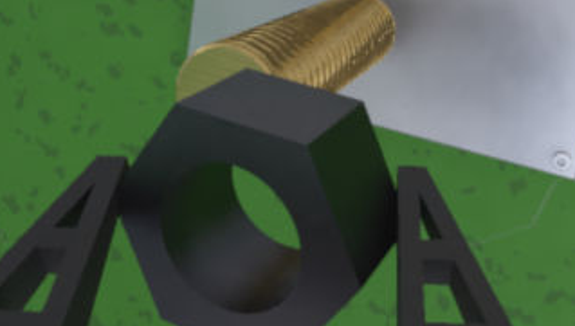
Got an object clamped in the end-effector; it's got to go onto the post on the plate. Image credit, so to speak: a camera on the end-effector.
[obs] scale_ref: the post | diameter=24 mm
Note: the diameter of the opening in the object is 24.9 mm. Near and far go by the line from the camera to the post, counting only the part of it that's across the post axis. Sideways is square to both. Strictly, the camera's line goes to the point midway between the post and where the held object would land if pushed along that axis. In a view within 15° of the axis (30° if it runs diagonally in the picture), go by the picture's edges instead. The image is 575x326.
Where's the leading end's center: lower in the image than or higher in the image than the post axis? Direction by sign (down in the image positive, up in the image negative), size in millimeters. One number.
19.9
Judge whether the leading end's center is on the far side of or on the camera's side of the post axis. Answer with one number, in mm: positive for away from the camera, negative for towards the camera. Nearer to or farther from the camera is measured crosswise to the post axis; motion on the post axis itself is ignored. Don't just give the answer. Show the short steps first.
Leading end at (292, 184), post at (225, 101)
Gap along the axis ≈ 12.3 mm
Pushed straight on, it lands at (317, 161)
Its miss has a component of 41.8 px towards the camera
Scale that way ≈ 4.54 px/mm
Offset = 41.8 / 4.54 = 9.2 mm
=> -9.2
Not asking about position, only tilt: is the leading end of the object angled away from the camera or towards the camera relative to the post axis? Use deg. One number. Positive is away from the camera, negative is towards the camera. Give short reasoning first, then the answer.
Leading end at (292, 184)
20 mm back along its center line: (229, 238)
If it were straight, that would be at (240, 232)
The difference has a component of 12.6 px away from the camera
At about 5.57 px/mm, that's 12.6 / 5.57 = 2.3 mm
Its back end leans asin(2.3 / 20) = 7° that way, so its leading end points towards the camera
=> -7
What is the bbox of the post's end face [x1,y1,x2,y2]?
[176, 47, 276, 153]
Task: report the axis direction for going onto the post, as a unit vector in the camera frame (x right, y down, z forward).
[0.28, -0.16, 0.95]
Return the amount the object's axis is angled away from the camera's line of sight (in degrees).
38
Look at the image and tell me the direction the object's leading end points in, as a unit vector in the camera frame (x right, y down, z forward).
[0.37, -0.22, 0.90]
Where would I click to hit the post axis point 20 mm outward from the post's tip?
(169, 131)
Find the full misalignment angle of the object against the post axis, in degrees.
7
